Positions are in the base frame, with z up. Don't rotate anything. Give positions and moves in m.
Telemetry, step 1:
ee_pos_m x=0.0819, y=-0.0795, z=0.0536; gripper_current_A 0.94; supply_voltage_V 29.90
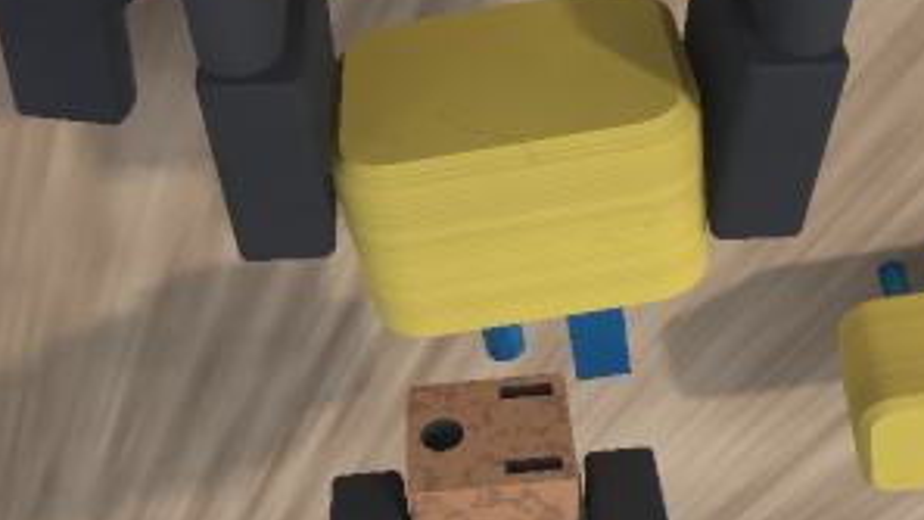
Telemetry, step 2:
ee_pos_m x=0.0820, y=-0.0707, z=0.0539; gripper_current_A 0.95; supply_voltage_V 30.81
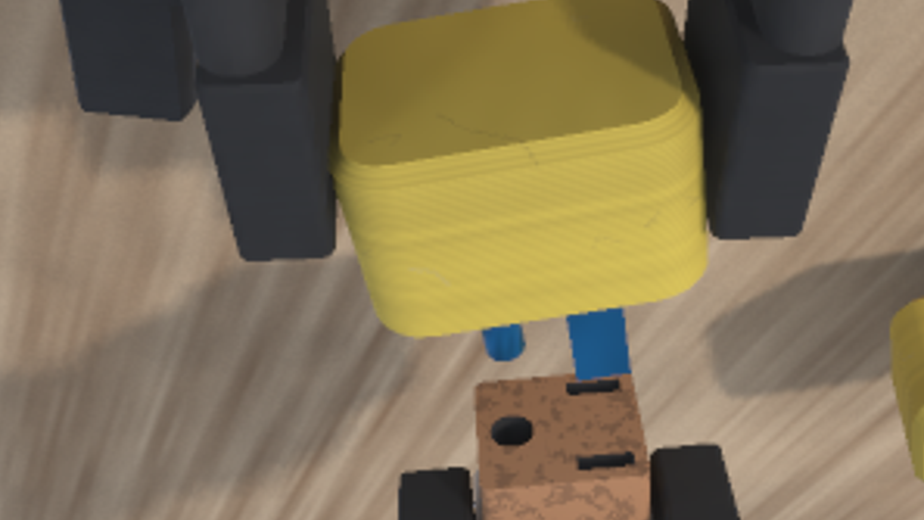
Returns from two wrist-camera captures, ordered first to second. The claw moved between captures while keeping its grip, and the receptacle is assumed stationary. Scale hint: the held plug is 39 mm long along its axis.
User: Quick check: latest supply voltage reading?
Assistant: 30.81 V

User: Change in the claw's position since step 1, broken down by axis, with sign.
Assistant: x=0.0001, y=0.0088, z=0.0003

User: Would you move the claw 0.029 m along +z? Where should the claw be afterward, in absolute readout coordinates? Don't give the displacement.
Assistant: x=0.0820, y=-0.0707, z=0.0829
